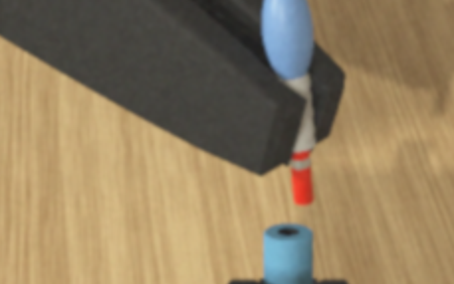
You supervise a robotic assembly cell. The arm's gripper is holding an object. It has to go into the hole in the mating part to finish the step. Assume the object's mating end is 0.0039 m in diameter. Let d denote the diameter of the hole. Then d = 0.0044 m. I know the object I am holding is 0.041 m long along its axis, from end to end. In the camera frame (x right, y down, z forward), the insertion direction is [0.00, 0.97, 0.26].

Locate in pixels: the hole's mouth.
(288, 231)
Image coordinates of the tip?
(304, 200)
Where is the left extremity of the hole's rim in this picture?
(277, 231)
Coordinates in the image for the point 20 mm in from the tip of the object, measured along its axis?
(294, 102)
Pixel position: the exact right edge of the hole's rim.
(299, 231)
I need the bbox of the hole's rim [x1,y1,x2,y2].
[277, 227, 299, 236]
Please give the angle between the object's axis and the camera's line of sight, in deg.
61.7
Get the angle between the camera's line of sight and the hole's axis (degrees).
68.0
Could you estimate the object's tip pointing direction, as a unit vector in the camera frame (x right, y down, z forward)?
[0.09, 0.91, 0.40]
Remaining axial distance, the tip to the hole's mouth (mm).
7 mm
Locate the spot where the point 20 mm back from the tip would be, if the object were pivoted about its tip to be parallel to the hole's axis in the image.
(304, 97)
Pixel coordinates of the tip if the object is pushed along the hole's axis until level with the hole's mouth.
(303, 236)
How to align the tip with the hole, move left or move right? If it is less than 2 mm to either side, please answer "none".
left
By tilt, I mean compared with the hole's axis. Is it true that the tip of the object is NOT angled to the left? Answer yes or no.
yes
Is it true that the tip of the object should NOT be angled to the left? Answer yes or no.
no
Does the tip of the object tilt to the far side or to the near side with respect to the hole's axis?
far side
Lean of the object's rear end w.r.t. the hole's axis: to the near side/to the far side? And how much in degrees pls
8.7° to the near side
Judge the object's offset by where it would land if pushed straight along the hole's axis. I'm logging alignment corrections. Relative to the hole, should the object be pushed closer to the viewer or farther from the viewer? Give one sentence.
It should be pushed farther from the viewer.
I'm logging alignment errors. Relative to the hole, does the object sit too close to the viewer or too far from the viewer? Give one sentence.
It sits too close to the viewer.
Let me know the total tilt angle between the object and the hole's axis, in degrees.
10.2
